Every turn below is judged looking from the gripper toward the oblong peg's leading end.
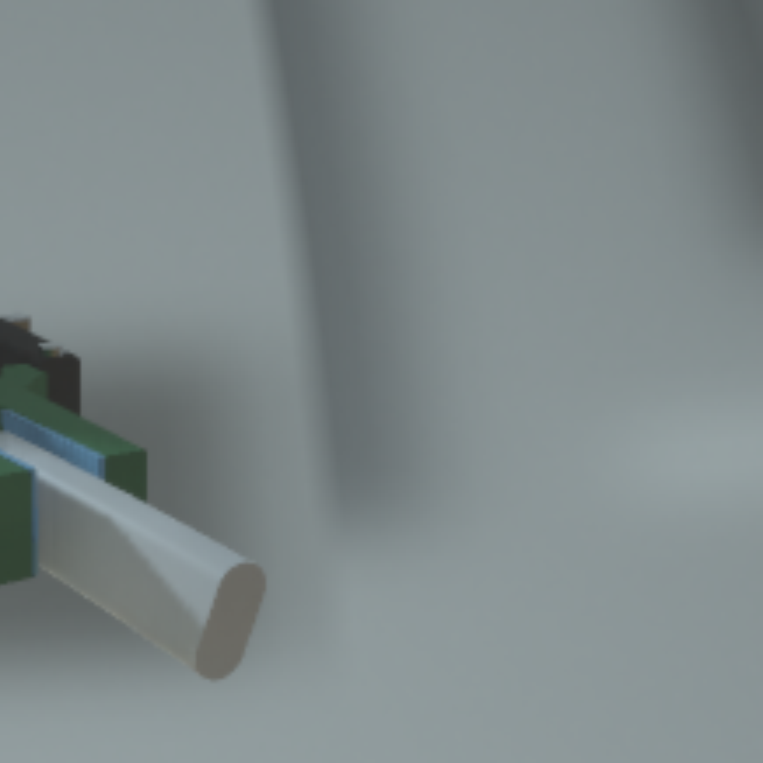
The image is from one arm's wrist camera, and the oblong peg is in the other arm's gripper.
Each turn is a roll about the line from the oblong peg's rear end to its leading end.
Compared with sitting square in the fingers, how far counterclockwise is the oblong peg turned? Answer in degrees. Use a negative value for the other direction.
19
